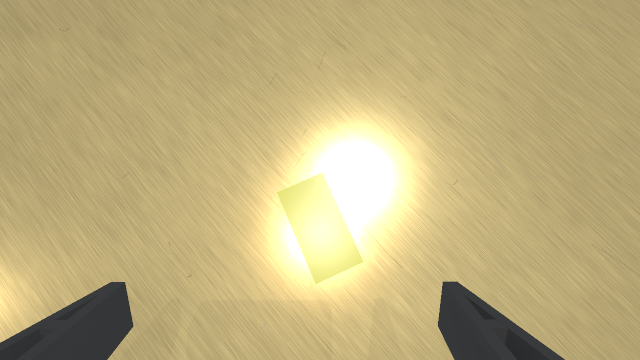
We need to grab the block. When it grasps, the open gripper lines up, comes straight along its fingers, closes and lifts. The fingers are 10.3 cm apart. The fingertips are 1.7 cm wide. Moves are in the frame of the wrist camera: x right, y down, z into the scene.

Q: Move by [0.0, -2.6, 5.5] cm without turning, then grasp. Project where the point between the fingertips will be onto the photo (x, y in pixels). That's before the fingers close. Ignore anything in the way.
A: [296, 209]

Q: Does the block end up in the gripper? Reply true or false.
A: false
